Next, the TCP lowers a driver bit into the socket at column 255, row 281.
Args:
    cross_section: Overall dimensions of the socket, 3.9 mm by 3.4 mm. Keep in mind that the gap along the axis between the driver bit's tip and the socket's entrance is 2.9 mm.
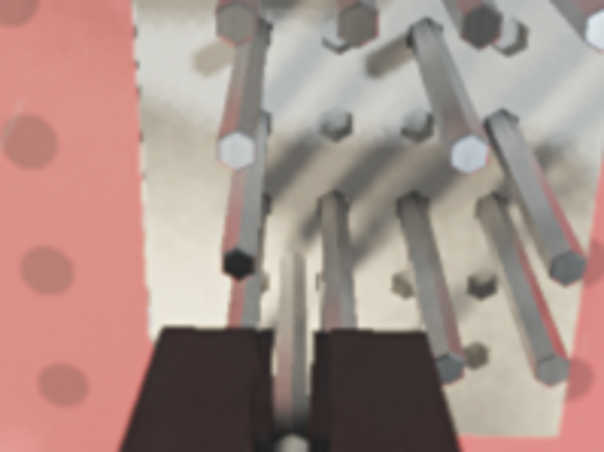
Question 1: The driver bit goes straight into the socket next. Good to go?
No. Tilt the driver bit's back end 3° away from the camera, pivoting on its tip. Move the driver bit 3.9 mm left and 3.5 mm away from the camera. Then push it straight in.

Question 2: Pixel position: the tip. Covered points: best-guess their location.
(293, 265)

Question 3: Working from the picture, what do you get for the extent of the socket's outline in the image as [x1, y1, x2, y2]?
[239, 265, 270, 296]

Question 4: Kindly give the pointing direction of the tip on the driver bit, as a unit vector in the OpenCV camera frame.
[0.01, -0.47, 0.88]

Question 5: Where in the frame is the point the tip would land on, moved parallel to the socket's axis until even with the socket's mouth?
(293, 253)

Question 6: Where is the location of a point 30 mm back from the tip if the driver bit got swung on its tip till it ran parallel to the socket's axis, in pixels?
(290, 418)

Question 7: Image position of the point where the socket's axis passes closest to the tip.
(254, 293)
